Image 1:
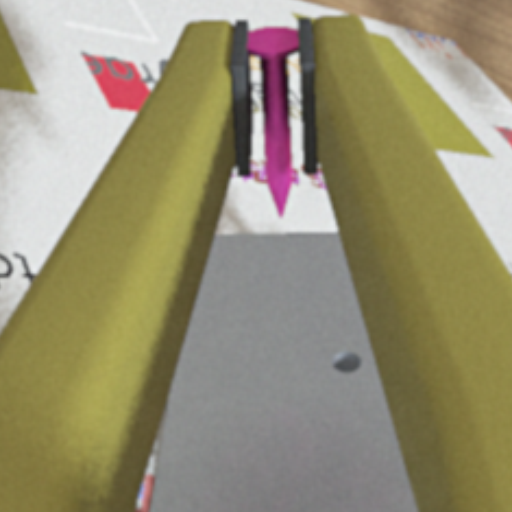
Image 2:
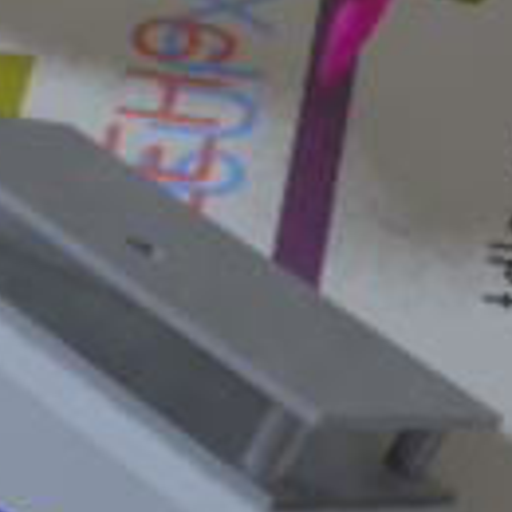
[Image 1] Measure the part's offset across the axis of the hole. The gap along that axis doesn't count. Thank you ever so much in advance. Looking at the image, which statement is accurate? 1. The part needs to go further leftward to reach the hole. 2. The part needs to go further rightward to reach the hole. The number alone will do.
2
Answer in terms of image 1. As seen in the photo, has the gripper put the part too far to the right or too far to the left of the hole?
It has put it too far to the left.
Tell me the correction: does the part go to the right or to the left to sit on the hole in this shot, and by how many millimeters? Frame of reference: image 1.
To the right, 10.1 millimeters
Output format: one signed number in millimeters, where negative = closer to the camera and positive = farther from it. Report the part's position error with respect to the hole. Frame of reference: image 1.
4.7
